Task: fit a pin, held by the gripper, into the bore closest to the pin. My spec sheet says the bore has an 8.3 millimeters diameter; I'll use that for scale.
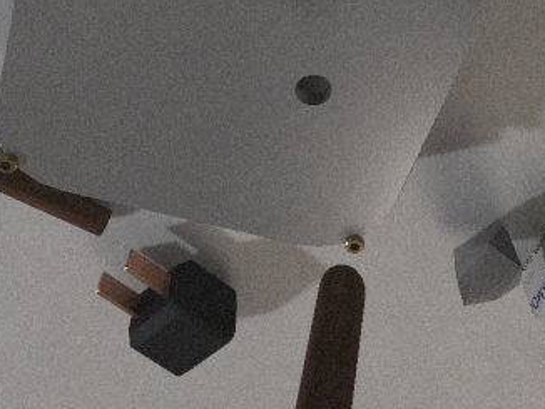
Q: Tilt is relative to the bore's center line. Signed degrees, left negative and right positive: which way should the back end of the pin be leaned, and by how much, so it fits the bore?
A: +12.7°
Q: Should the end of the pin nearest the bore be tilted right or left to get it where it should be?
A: left
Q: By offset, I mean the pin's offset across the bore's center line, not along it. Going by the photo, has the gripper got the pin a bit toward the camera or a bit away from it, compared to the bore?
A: A bit away from the camera, 4 mm.
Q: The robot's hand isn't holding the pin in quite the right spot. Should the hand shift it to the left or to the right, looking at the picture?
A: It should shift it to the left.
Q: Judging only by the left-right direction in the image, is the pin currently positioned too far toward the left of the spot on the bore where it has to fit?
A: No
